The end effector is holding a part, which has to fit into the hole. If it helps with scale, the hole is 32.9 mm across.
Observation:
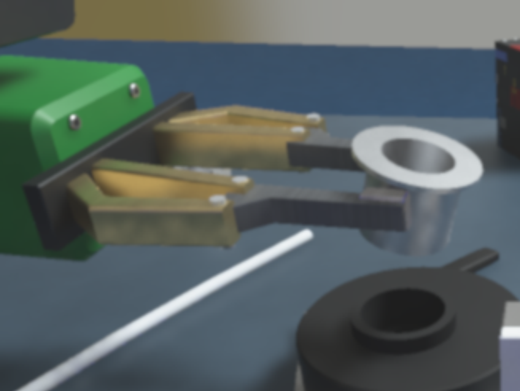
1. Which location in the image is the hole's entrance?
[403, 309]

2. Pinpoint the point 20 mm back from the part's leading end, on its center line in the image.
[413, 182]

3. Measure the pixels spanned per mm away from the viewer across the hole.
1.4

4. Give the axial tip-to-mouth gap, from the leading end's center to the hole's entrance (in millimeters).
38.3

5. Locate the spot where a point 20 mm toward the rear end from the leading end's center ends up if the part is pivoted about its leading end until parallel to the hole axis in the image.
[400, 179]

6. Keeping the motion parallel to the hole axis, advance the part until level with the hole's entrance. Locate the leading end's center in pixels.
[411, 319]

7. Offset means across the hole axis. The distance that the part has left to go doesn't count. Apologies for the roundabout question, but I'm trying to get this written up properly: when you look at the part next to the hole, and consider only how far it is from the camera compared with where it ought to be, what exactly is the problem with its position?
It's too close to the camera

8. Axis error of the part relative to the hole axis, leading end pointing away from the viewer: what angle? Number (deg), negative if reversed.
4.6

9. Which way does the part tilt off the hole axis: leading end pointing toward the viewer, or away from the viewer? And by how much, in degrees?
4.6° away

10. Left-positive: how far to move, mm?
2.6 mm

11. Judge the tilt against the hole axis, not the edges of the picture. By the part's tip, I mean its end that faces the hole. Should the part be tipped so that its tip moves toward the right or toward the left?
Its tip should move toward the right.
